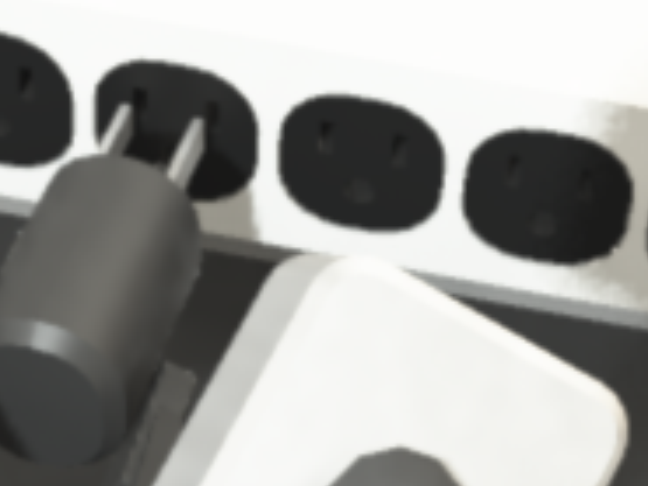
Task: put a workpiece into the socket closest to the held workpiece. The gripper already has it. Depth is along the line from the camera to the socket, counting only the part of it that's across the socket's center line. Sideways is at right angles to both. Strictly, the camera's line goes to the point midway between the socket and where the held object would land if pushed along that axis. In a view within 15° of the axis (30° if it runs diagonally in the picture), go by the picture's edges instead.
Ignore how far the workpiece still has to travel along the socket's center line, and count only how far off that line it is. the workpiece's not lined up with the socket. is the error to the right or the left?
to the left
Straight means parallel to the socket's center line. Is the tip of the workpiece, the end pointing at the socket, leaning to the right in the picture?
Yes
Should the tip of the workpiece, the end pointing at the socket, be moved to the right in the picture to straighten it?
No
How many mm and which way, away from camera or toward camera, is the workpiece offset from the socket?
2 mm away from the camera.
